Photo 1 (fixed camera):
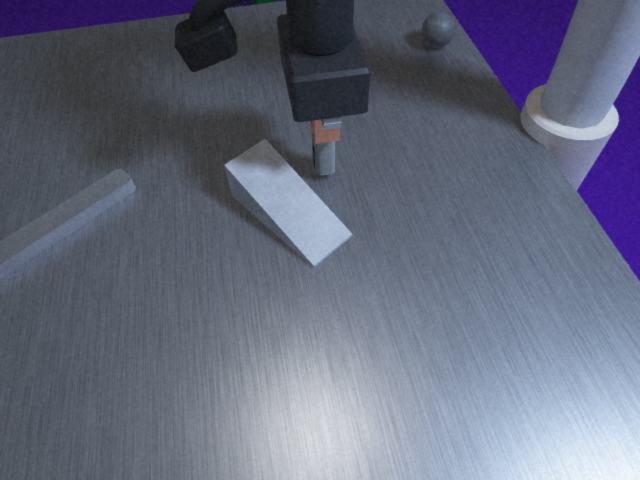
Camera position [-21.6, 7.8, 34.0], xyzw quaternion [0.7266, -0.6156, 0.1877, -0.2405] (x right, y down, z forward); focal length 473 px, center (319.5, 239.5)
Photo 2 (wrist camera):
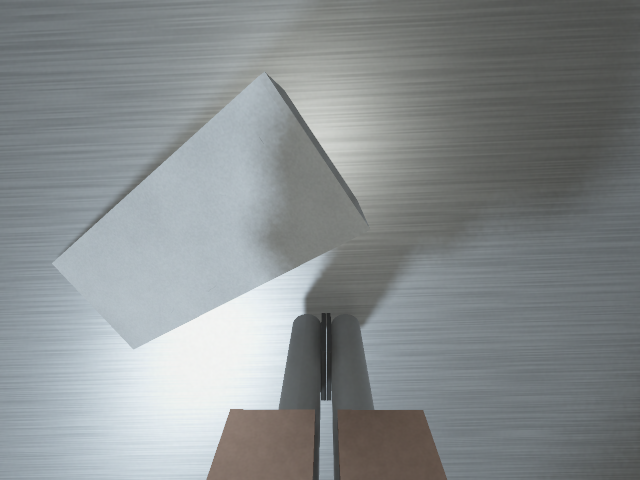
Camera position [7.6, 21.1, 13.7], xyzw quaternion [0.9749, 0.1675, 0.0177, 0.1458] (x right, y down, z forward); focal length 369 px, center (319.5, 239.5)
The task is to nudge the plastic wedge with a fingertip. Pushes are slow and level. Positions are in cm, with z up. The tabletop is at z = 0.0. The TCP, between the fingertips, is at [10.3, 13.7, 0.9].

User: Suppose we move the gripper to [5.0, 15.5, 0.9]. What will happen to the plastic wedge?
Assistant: It slides, and turns clockwise by about 35° (seen from above).

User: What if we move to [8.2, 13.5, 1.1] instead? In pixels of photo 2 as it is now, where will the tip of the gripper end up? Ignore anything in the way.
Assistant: [272, 326]

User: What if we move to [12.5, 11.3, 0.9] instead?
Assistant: [357, 398]
